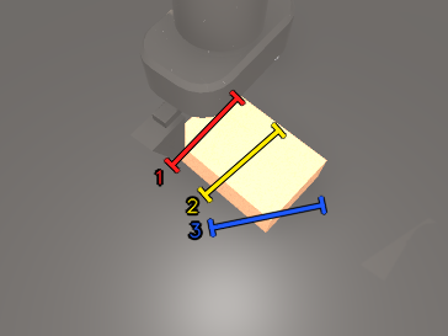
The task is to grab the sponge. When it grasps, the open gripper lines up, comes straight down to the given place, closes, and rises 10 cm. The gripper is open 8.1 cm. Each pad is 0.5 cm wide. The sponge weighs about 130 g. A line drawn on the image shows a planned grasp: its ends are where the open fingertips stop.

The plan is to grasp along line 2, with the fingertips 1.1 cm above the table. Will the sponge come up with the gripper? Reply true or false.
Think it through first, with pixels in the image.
Open fingertips: (205, 194) and (278, 130)
Way in: clear.
The fingers overlap it by 1.6 cm from their tips.
Width at the pads: 6.3 cm
Once gripped, the pads press on it head-on.
Weight: about 130 g
Center of mass: (246, 157), 0.1 cm horizontally from the middle of where it's gripped
The pads can hold that.
Answer: true
